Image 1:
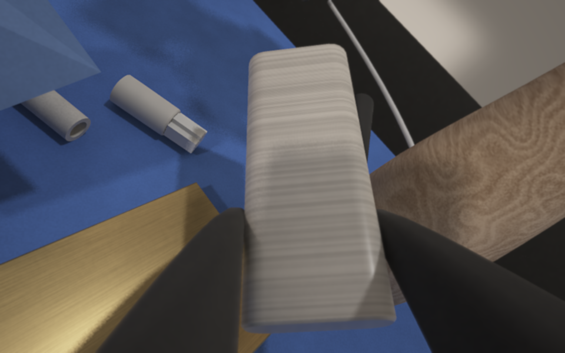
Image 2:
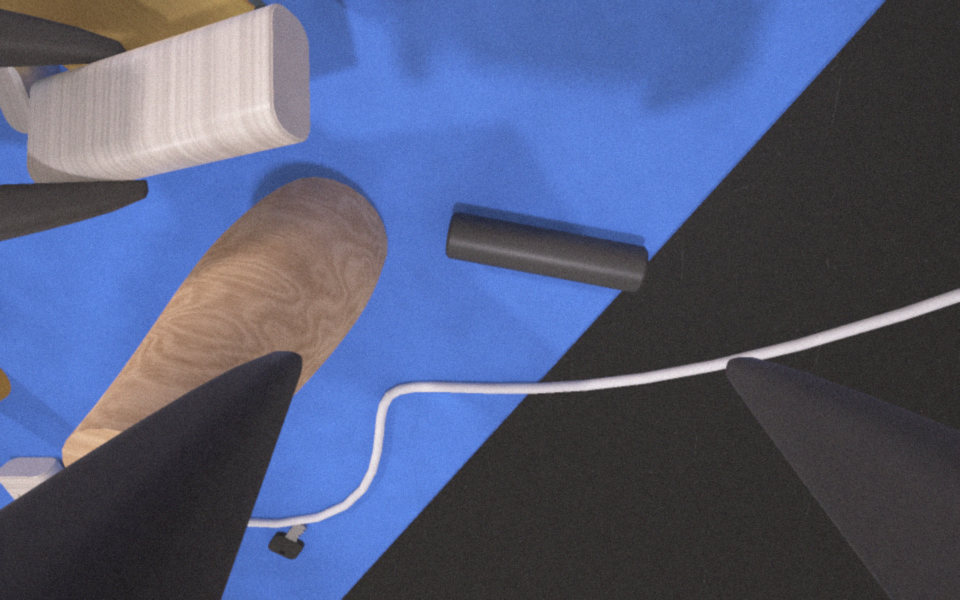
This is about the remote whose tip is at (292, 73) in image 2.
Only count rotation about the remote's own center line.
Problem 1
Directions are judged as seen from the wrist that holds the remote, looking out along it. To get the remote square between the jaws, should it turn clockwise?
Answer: Yes
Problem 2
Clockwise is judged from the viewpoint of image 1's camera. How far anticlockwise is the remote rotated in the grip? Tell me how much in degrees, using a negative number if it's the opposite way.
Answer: +12
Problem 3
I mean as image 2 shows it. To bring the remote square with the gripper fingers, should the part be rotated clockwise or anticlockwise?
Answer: Anticlockwise
